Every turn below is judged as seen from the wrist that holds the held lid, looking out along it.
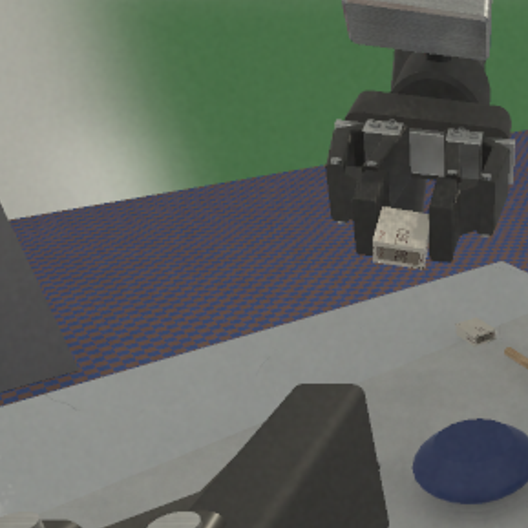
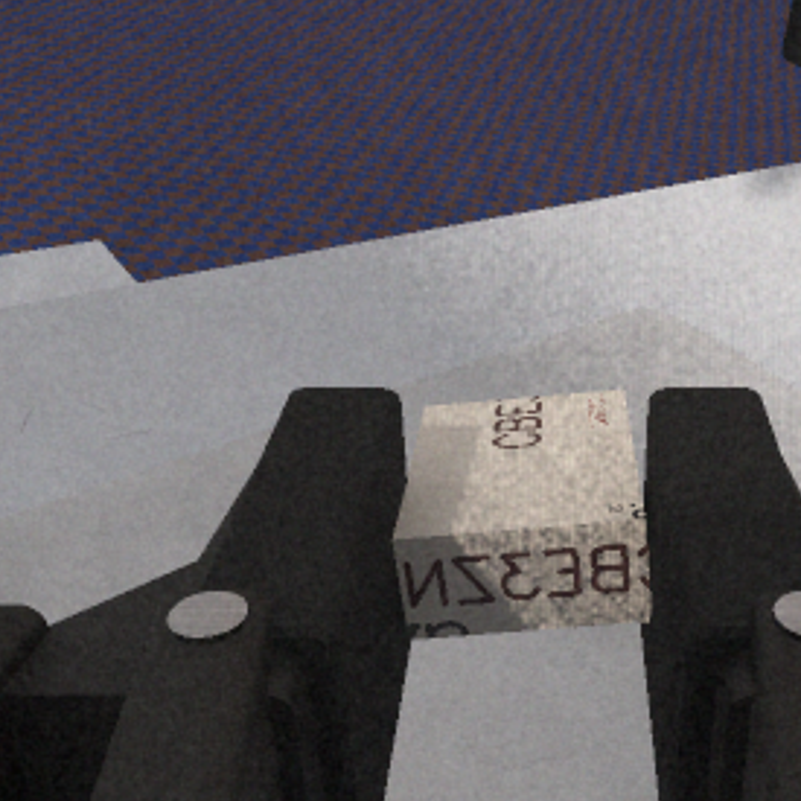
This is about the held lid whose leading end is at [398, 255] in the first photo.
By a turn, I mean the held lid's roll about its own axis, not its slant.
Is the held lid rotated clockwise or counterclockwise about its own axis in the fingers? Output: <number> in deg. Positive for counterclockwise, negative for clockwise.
5
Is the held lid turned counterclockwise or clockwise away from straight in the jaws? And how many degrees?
5° counterclockwise
